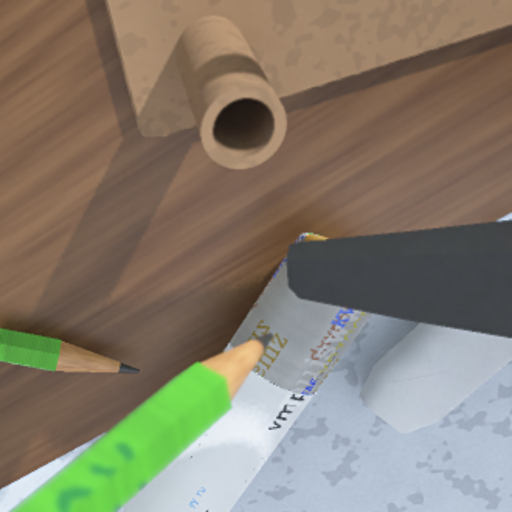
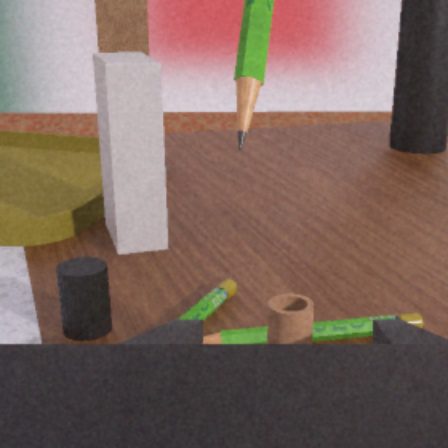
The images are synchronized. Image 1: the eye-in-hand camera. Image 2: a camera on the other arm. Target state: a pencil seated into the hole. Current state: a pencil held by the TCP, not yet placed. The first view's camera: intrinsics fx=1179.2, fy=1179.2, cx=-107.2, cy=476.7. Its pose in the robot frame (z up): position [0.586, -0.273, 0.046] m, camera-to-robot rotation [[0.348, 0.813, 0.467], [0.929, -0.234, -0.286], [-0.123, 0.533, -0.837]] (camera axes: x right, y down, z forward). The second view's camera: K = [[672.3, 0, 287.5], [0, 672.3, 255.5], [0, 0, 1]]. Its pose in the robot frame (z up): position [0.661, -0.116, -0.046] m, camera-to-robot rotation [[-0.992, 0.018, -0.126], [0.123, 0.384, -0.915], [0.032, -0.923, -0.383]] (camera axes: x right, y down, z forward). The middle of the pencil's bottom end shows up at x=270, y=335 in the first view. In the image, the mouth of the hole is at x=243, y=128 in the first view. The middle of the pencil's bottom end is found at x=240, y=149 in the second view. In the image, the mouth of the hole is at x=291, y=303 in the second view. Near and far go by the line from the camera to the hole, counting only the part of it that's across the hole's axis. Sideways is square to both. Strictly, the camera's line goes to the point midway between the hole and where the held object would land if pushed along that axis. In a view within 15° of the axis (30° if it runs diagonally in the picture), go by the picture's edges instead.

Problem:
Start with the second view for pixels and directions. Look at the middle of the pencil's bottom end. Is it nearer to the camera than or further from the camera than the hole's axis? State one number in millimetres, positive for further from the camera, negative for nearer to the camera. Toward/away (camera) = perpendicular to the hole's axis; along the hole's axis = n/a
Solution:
2.9
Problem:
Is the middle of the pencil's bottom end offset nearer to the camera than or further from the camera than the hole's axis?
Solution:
Further
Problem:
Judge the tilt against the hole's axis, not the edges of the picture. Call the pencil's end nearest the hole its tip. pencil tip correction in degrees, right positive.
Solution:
6
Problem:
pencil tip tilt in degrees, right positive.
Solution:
-6
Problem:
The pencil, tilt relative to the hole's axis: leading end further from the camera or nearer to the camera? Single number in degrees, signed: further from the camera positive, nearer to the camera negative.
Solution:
-32
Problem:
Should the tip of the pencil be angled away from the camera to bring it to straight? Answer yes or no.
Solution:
yes
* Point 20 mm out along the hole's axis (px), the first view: x=264, y=175
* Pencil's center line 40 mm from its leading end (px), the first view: x=84, y=493
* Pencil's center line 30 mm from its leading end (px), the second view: x=255, y=28
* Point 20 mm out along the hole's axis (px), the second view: x=293, y=227
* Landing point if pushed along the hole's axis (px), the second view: x=239, y=297
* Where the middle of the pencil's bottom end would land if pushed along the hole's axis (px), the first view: x=232, y=221
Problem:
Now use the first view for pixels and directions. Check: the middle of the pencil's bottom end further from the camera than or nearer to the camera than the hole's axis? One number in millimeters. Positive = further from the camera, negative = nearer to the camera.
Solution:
11.9
